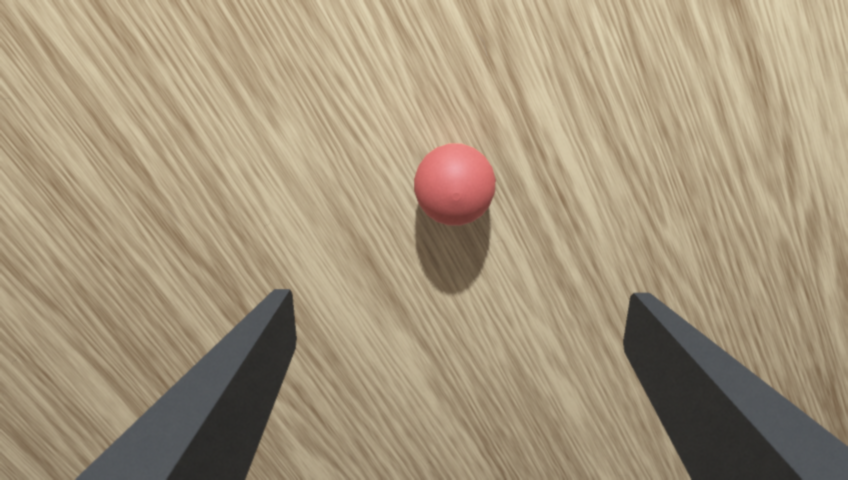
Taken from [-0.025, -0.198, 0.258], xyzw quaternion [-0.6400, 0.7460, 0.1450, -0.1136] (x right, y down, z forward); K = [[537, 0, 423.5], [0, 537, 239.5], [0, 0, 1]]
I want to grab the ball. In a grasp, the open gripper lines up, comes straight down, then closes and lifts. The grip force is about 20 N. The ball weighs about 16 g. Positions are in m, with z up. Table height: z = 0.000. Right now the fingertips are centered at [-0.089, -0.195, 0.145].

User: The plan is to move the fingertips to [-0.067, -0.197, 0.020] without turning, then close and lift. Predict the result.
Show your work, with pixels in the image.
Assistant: Open fingertips: [353, 131] and [533, 132]
Their height above the table: 0.020 m
Way in: clear.
The fingers overlap it by 0.007 m from their tips.
They only catch its edge, so the first finger pushes it aside.
Answer: A finger catches its edge, and pushes it aside.

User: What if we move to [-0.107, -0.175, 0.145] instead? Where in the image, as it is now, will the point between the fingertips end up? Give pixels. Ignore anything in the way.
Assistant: [389, 387]

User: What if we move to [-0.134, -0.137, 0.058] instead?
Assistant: [327, 326]

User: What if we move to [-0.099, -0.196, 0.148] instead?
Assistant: [470, 358]

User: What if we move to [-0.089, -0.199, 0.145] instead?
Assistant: [476, 315]

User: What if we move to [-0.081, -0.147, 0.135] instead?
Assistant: [265, 293]

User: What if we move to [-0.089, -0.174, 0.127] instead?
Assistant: [379, 296]

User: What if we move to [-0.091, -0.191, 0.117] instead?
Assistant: [441, 278]

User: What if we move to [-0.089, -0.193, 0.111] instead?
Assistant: [446, 262]
